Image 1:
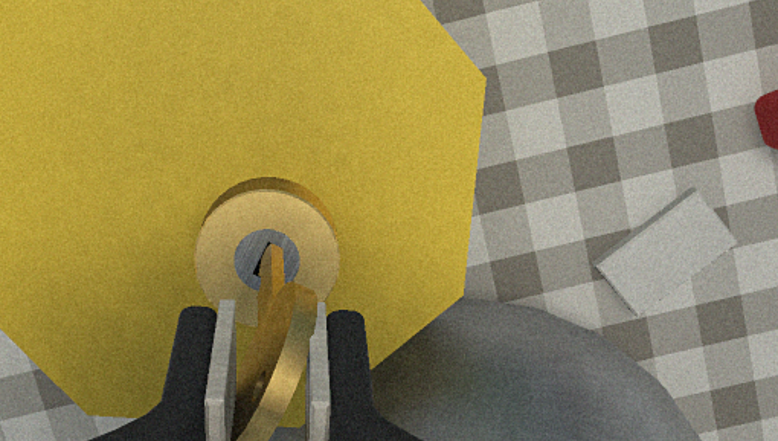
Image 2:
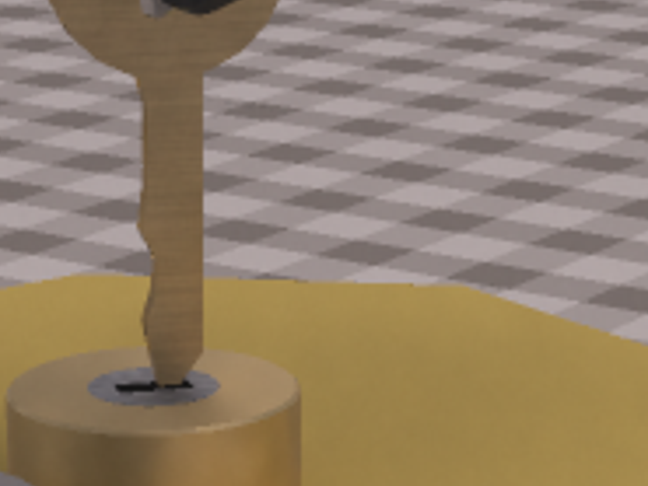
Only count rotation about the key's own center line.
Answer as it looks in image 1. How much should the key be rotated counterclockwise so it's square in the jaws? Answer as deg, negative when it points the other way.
24

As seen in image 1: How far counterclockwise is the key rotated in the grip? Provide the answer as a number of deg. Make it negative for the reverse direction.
-24

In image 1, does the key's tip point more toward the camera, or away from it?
away

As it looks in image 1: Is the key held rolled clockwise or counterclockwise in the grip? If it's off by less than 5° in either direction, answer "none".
clockwise

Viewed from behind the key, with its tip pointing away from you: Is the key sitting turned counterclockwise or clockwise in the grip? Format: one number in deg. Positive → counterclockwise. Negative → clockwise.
-24
